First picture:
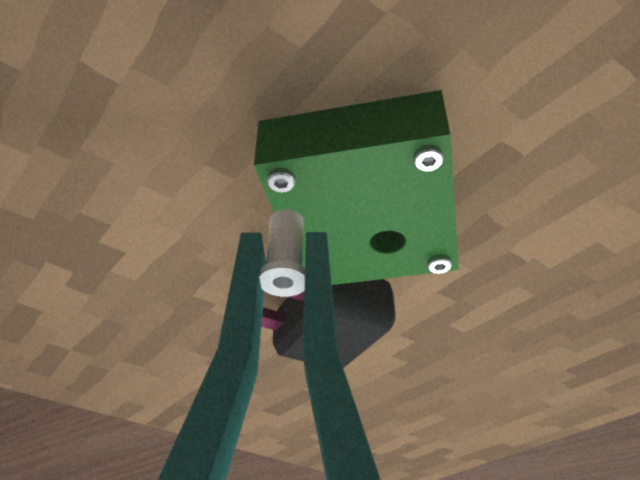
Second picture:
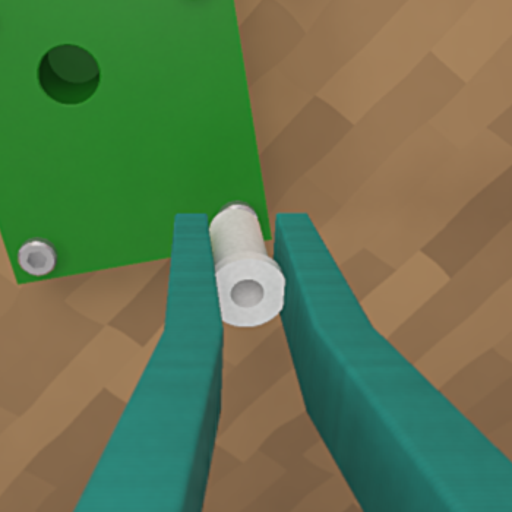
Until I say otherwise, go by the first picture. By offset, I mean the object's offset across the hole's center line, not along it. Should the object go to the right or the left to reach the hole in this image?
The right
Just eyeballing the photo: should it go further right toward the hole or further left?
It should go further right.
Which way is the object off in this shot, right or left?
It's off to the left.
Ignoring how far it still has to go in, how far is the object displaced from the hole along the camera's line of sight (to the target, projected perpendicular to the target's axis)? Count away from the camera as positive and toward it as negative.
-23.0 mm
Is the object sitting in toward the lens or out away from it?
in
